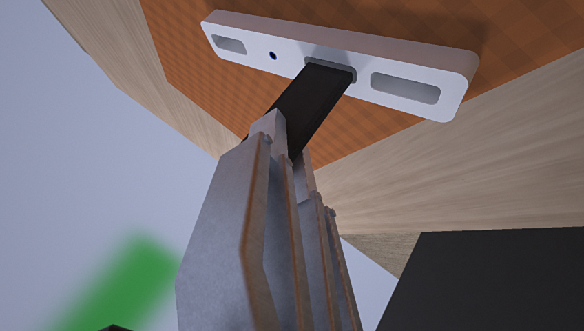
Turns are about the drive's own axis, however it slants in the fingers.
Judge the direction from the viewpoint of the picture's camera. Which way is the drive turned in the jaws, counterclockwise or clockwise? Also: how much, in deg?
27° clockwise

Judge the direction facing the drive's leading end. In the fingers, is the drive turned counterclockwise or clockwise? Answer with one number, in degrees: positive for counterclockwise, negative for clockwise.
+27

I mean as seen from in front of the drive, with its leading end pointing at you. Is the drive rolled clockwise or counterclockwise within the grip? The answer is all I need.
Counterclockwise

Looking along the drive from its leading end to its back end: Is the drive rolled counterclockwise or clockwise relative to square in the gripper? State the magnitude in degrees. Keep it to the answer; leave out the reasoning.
27° counterclockwise
